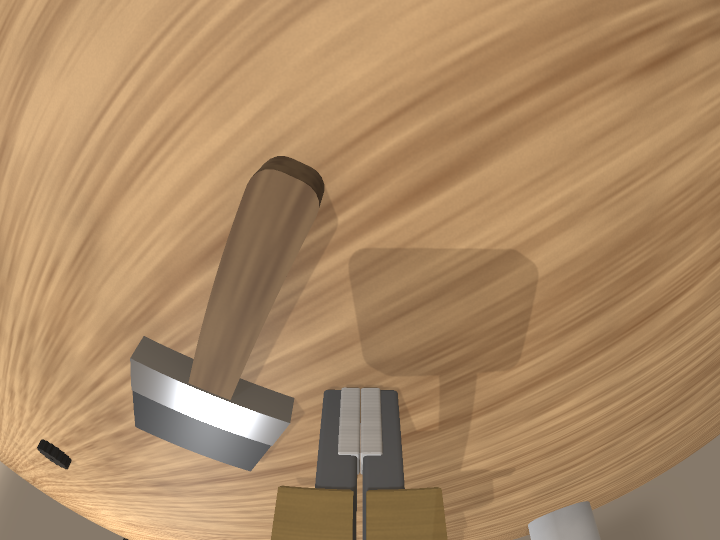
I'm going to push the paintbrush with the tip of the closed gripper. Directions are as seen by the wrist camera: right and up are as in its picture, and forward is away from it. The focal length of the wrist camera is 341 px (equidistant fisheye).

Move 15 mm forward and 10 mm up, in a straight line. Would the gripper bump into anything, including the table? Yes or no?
Yes

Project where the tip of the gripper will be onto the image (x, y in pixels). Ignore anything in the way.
(361, 368)

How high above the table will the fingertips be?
-13 mm
